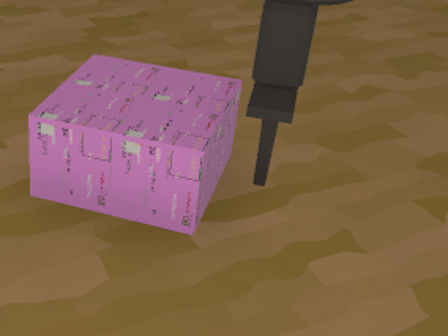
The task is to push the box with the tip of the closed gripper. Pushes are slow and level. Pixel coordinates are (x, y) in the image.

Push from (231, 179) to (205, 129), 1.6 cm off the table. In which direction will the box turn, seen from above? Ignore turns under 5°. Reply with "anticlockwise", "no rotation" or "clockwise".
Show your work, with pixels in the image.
In the image, it goes mostly up.
The center of mass is at (139, 136). Projected to the push's height, it's at (137, 152).
The push's line passes right of the center of mass.
Pushing up, right of the center of mass, turns it counterclockwise.
Answer: anticlockwise
